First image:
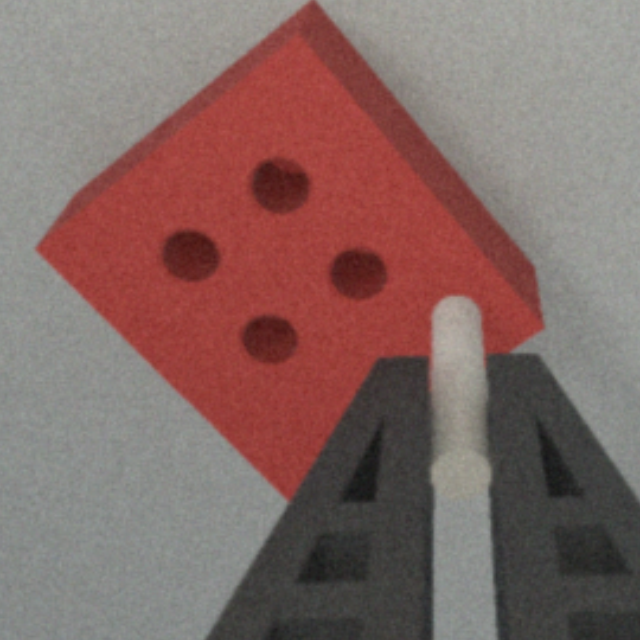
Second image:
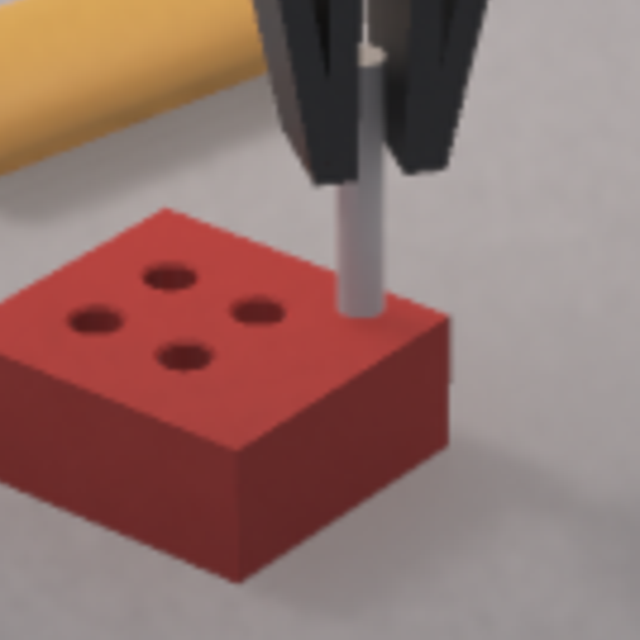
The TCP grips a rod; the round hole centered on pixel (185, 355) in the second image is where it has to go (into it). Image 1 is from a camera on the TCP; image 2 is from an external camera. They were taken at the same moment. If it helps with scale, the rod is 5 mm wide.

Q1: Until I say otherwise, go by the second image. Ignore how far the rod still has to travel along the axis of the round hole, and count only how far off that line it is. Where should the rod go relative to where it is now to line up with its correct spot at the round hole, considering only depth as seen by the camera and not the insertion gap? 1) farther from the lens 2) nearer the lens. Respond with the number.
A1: 2

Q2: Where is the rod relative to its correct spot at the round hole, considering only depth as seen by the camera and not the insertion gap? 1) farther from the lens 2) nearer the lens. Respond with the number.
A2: 1

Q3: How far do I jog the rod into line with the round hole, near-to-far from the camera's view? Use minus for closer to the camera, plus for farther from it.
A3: -8 mm

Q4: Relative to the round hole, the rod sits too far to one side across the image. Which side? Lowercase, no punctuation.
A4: right

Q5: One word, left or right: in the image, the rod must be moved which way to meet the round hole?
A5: left
